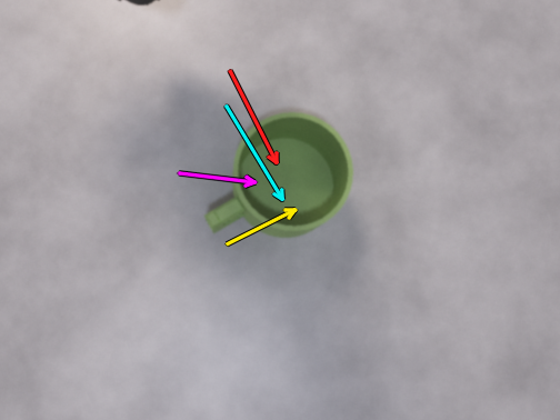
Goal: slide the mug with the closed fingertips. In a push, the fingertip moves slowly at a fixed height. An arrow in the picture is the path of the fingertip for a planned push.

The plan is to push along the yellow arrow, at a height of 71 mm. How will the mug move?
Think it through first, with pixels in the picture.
The push goes from (227, 244) to (294, 209).
In the picture, it goes mostly right.
The center of mass is at (281, 183). Projected to the push's height, it's at (285, 176).
The push's line passes below the center of mass.
Pushing right, below the center of mass, turns it counterclockwise.
Answer: It slides, and turns counterclockwise by about 25° (seen from above).
